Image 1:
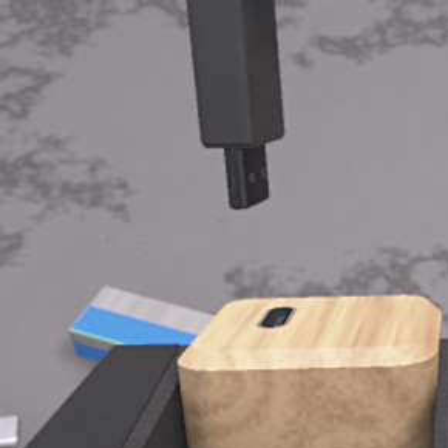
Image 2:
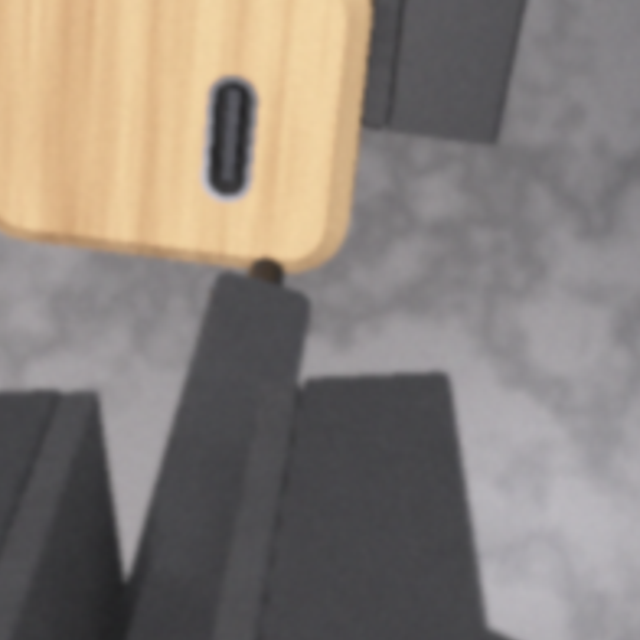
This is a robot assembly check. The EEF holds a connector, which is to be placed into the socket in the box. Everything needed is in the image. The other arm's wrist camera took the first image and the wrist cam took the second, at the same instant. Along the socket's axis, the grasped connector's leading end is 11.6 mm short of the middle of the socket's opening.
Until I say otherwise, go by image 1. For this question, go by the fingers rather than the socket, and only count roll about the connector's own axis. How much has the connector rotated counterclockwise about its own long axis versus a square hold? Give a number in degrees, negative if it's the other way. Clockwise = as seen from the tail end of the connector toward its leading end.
-20
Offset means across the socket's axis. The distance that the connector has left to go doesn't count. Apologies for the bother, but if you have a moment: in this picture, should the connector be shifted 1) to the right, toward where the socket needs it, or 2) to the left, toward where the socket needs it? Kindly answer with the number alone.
1
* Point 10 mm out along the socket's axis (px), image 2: (214, 189)
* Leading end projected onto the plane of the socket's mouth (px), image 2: (270, 246)
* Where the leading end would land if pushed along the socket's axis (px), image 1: (259, 300)
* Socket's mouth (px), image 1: (277, 317)
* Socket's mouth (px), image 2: (229, 139)
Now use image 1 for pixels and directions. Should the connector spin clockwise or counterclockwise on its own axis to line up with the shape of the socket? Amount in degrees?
Counterclockwise, 10°
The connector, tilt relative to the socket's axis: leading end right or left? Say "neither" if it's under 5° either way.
neither
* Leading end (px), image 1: (250, 203)
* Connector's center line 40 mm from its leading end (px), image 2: (182, 617)
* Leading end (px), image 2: (255, 310)
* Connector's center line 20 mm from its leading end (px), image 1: (233, 23)
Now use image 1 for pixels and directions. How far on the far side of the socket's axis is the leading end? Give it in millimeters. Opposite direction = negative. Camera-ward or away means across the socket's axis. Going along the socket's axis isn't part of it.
+8
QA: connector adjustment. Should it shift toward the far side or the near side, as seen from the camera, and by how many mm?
Near side, 8 mm
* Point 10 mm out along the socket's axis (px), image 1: (269, 229)
